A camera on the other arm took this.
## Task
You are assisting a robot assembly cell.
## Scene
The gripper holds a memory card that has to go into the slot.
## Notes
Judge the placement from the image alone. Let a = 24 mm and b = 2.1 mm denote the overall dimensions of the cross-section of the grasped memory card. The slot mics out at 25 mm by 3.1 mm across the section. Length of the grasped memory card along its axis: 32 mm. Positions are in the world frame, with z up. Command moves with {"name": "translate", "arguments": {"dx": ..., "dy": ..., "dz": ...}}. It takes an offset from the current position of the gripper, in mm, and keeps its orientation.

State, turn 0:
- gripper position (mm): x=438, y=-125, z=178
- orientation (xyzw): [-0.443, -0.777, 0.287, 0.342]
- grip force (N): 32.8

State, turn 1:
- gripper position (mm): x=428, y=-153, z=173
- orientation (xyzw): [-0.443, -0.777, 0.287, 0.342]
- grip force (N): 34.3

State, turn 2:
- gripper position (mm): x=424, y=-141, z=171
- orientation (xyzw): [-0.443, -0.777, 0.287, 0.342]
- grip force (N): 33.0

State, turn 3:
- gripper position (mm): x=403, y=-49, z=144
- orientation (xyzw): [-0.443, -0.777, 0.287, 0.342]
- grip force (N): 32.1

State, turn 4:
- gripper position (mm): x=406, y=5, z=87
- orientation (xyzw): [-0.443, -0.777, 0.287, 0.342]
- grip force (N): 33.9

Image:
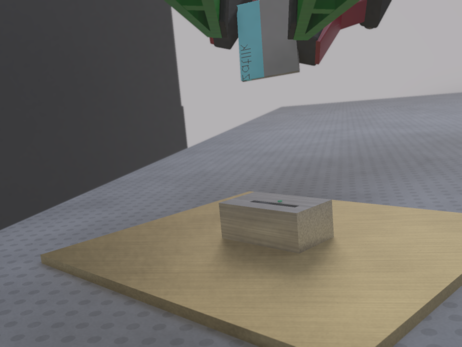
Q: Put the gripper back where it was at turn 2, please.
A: {"name": "translate", "arguments": {"dx": 18, "dy": -146, "dz": 84}}
